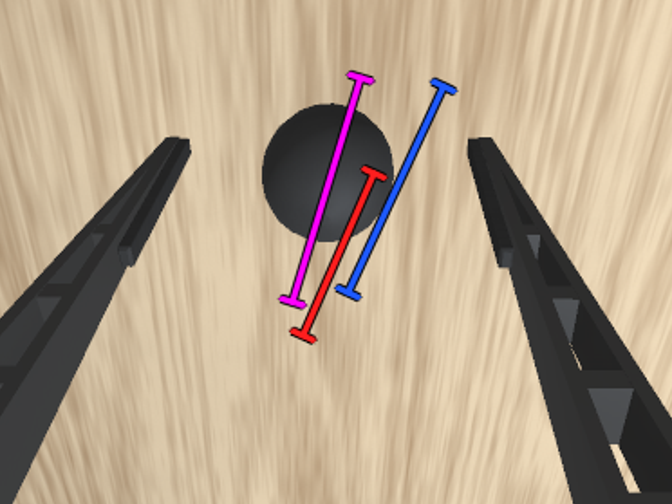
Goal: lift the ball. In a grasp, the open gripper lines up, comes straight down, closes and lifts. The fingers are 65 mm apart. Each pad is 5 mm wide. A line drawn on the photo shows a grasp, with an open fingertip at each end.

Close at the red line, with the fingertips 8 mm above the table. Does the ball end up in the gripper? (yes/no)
no
